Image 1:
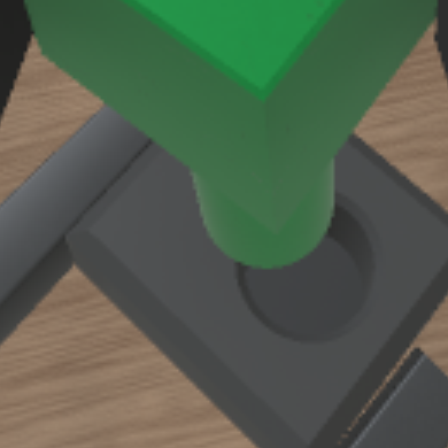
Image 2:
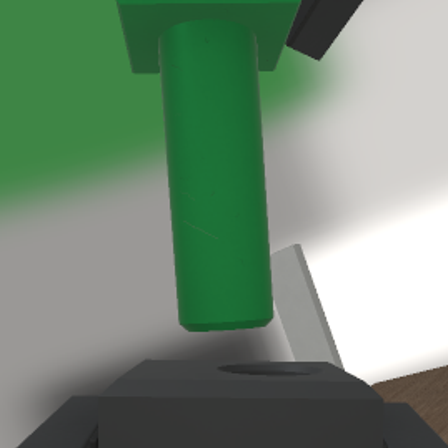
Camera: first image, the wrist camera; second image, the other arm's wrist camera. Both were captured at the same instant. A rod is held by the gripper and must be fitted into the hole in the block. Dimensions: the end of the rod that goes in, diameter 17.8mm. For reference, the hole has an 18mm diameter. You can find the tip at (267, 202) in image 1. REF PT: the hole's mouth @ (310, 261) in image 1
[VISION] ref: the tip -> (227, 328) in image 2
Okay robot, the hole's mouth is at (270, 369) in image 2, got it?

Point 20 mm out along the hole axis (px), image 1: (319, 221)
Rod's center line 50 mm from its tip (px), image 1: (249, 37)
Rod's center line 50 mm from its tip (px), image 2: (208, 53)
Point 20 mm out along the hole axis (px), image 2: (272, 262)
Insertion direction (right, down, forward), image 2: [-0.02, 1.00, 0.07]
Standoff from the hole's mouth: 7.6 mm
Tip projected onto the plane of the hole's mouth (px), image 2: (226, 368)
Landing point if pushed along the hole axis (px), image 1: (265, 218)
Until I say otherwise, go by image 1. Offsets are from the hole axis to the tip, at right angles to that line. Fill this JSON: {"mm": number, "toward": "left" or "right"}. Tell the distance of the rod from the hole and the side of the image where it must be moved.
{"mm": 6.0, "toward": "right"}
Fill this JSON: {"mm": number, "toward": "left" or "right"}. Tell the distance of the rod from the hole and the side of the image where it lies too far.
{"mm": 6.0, "toward": "left"}
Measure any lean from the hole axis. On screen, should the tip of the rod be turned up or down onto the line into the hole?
up
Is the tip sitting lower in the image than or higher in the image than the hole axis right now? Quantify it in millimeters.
Higher, 5.7 mm
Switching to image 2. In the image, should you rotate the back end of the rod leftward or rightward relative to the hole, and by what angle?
Rightward, 5°
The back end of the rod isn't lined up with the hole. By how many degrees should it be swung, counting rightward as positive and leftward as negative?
+5°
